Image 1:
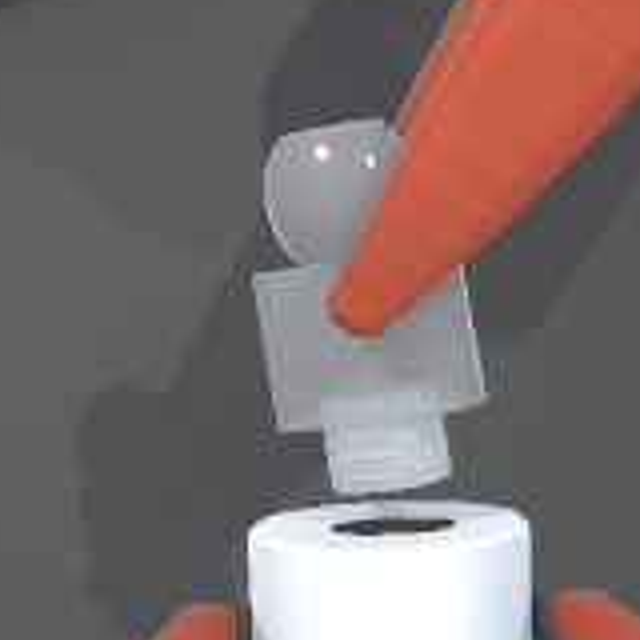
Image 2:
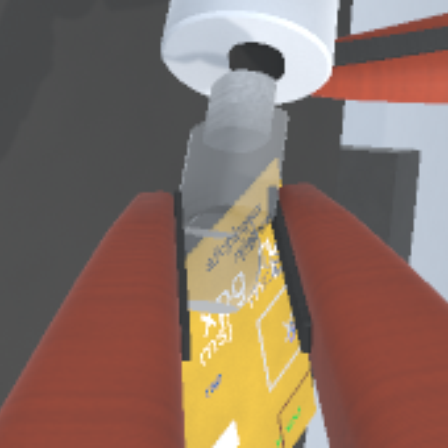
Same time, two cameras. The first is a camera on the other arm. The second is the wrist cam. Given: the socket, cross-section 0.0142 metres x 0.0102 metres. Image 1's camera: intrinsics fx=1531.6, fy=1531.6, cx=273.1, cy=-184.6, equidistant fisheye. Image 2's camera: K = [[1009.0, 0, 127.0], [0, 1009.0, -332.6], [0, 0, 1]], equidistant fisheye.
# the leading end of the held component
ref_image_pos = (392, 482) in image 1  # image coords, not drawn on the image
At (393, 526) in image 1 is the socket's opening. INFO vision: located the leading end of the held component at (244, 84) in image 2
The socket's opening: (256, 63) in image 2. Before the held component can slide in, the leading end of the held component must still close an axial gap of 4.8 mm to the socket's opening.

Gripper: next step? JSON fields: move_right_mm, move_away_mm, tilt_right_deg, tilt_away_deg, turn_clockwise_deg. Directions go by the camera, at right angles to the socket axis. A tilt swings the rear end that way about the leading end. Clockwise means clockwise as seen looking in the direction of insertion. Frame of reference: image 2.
{"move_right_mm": 1.6, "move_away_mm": 0.0, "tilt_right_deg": -1, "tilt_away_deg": -8, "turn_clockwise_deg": -30}
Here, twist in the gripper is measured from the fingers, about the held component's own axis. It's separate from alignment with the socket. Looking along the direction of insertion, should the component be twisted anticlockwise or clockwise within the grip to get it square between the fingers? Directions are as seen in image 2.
anticlockwise
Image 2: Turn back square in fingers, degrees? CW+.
-23°
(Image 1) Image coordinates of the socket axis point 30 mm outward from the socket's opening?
(386, 267)
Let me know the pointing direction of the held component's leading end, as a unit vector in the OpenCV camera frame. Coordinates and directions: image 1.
[0.17, 0.95, -0.28]
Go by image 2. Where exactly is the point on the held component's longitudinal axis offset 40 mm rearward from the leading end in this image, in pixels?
(209, 297)
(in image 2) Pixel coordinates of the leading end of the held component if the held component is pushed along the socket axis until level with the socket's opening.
(247, 62)
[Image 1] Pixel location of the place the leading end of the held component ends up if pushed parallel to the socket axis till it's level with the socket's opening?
(393, 523)
